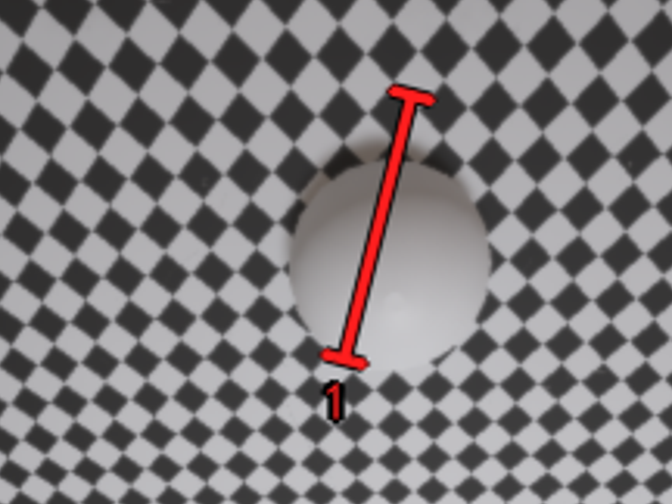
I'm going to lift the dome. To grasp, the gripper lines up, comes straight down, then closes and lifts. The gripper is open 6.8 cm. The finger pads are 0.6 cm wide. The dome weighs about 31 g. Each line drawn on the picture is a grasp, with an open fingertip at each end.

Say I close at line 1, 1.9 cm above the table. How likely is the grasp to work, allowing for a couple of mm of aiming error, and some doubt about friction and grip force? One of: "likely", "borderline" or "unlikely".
unlikely
